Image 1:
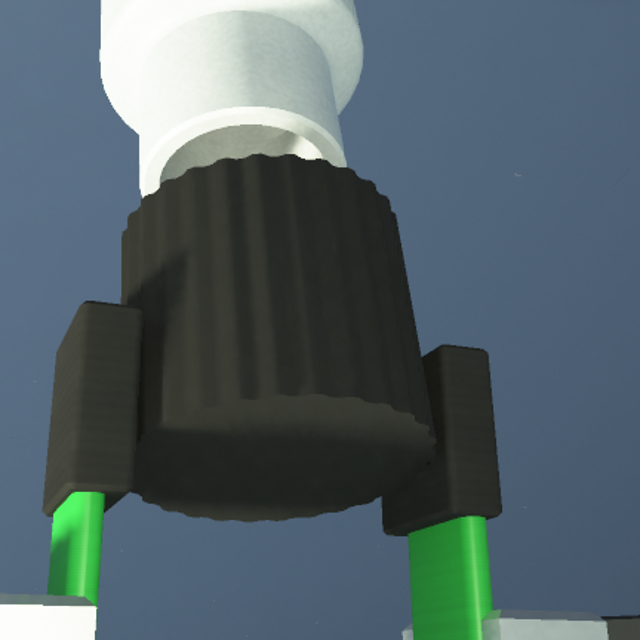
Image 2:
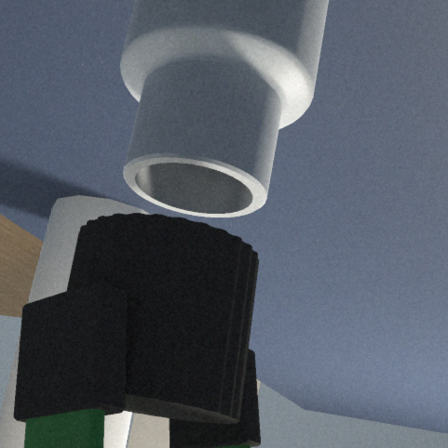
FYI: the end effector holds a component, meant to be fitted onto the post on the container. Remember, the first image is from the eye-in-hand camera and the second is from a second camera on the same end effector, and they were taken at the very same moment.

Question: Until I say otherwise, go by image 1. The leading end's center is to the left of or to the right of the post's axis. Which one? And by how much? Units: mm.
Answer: right, 1.3 mm

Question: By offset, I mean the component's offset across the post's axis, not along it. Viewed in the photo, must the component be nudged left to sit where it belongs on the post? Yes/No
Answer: Yes

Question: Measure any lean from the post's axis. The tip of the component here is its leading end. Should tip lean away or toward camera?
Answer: away

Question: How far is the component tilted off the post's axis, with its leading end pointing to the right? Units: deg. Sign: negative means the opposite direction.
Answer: 1

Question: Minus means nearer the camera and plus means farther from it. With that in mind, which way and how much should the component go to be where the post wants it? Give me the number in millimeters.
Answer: +2.8 mm

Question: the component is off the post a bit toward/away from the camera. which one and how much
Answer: toward, 2.8 mm
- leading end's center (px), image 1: (260, 243)
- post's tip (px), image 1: (244, 185)
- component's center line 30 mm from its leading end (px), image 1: (278, 461)
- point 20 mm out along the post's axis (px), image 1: (255, 303)
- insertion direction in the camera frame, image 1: [-0.09, -0.80, 0.60]
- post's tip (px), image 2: (193, 190)
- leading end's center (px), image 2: (168, 250)
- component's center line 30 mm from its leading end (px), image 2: (142, 403)
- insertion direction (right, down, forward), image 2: [0.20, -0.95, 0.24]
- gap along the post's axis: 12.6 mm
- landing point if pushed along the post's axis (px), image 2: (180, 191)
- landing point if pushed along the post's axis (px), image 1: (252, 171)
